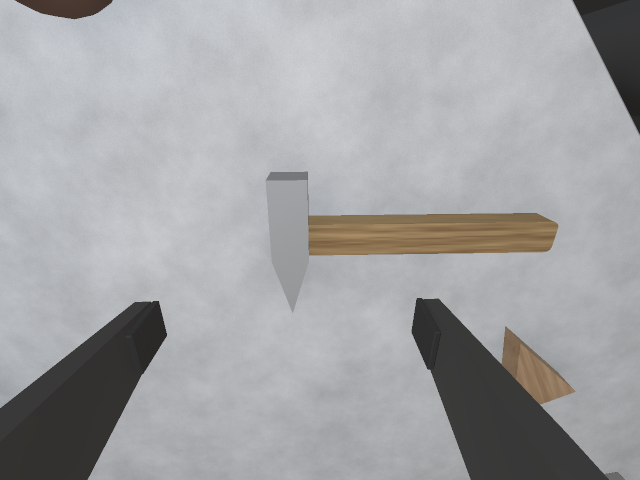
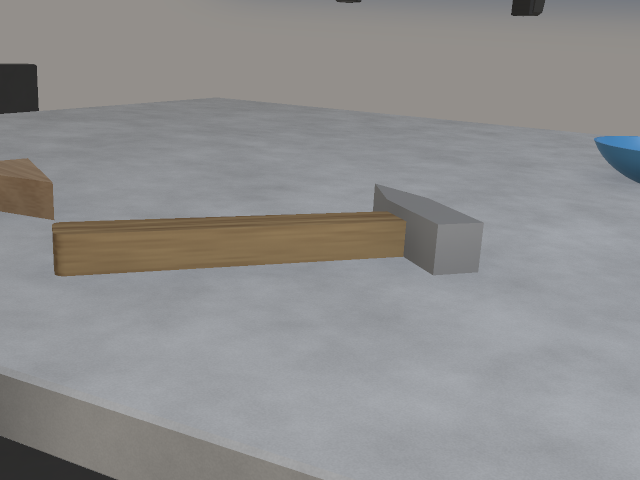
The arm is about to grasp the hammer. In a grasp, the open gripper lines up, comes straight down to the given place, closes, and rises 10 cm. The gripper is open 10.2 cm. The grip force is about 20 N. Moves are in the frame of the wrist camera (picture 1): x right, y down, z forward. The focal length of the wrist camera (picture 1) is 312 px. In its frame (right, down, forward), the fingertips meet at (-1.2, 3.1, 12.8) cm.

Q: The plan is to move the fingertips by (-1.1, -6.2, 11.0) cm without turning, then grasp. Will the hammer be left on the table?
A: No.
